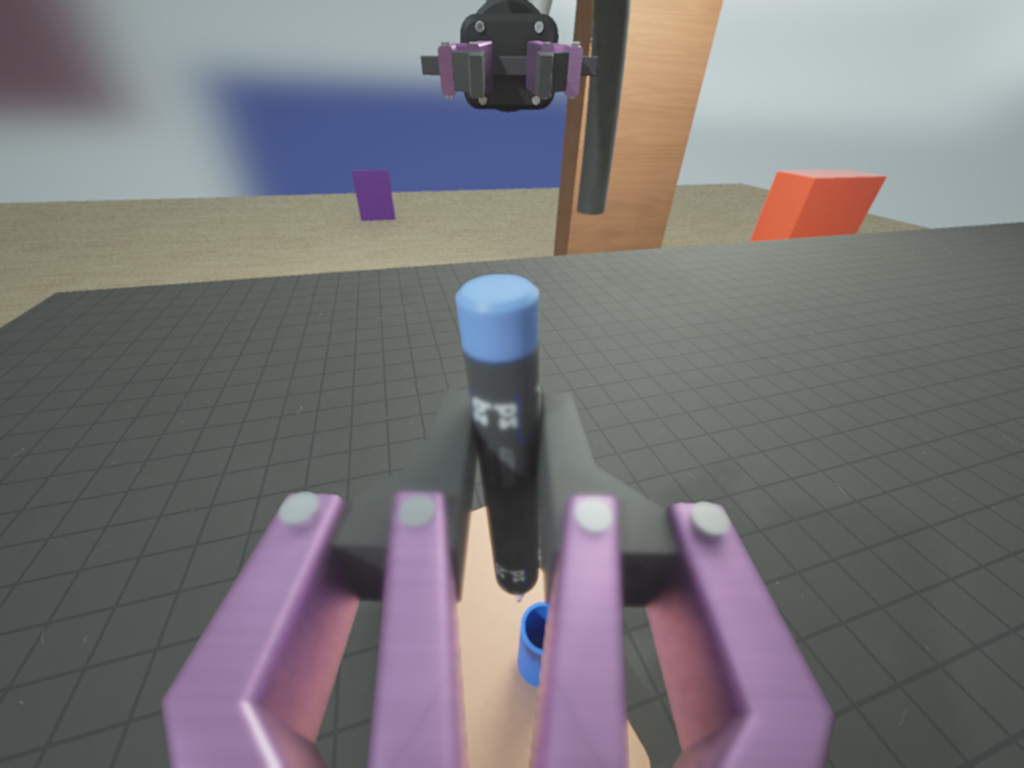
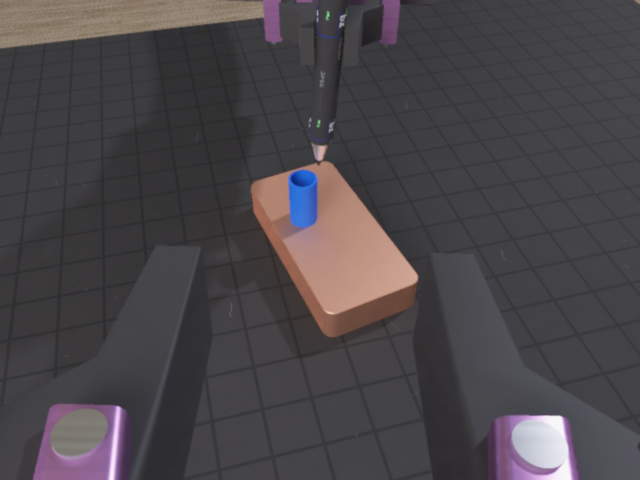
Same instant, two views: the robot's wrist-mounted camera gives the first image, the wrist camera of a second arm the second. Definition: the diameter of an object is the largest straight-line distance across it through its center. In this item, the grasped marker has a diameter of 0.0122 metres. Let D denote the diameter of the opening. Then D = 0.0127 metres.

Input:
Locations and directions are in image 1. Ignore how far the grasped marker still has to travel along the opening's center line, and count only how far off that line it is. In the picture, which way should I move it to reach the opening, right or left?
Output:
right

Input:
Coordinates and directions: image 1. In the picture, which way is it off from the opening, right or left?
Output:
left

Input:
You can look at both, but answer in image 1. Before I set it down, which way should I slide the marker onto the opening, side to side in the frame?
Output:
Right

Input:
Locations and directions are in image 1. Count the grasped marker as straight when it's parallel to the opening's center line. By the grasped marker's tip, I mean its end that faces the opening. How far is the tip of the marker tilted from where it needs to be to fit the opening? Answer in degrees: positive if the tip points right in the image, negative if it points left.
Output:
+4°

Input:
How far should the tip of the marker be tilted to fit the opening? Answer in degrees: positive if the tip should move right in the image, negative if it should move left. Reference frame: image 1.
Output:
-4°

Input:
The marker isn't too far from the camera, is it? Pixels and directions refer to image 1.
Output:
Yes, it is.

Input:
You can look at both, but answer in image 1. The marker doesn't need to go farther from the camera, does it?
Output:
No, it doesn't.
